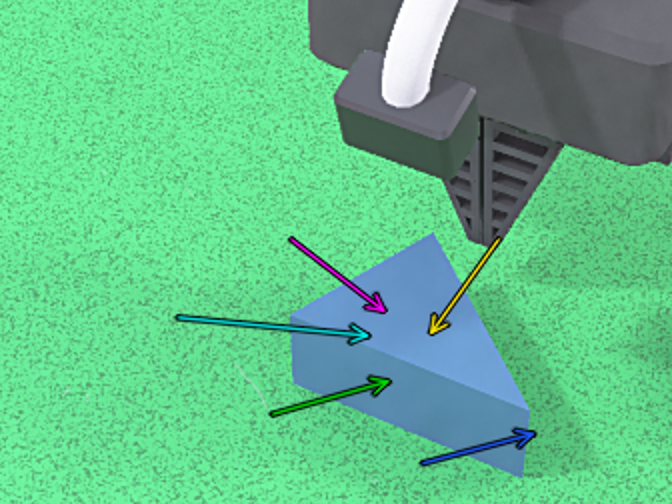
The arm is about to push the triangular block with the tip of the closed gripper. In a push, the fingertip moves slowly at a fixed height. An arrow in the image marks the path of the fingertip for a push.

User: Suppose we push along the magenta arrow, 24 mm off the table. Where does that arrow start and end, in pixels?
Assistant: From [291, 239] to [383, 310]

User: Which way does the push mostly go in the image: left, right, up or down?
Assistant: right

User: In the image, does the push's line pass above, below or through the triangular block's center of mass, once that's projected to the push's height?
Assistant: Through it

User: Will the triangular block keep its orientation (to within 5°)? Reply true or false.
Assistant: true
